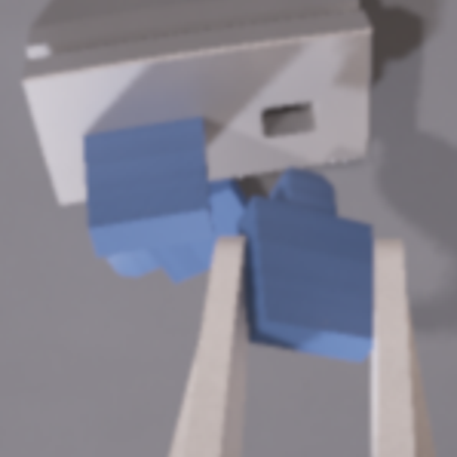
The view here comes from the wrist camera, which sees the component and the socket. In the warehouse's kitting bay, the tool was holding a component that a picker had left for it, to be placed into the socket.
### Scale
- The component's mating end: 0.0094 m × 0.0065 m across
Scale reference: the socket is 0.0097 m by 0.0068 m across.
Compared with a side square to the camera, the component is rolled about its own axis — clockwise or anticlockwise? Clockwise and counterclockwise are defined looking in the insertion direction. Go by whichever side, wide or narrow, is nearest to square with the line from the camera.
clockwise
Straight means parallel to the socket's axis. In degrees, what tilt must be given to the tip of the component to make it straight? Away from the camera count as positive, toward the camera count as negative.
+5°
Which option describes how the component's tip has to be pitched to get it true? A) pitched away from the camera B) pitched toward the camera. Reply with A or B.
A
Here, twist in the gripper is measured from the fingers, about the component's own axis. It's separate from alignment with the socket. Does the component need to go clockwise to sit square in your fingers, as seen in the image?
No
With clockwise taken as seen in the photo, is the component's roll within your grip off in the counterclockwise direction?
No
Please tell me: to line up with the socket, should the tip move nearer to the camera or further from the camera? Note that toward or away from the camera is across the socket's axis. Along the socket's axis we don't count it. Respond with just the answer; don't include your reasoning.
nearer
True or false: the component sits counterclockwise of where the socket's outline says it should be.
False.
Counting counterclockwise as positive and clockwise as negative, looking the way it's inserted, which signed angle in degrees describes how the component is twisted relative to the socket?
-27°
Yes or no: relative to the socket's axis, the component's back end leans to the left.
yes
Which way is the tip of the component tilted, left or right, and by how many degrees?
Right, 8 degrees
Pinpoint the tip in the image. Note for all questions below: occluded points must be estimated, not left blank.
[301, 178]
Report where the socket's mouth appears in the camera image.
[289, 119]
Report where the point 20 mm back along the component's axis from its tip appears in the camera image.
[310, 280]
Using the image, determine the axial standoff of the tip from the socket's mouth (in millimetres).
10.6 mm
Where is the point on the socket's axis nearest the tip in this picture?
[300, 161]
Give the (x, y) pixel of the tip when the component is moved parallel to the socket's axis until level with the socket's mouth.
[290, 136]
